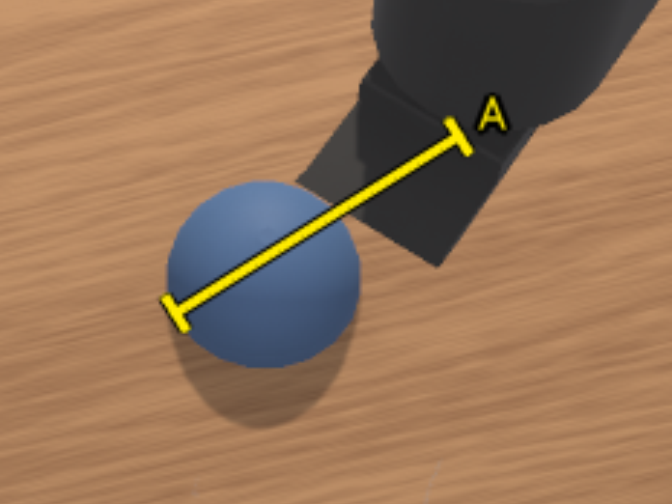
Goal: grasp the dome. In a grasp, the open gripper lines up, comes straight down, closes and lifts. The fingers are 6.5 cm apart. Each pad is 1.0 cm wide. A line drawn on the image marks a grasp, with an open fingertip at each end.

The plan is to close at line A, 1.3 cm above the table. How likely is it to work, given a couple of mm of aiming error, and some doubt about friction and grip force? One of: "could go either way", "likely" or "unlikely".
unlikely
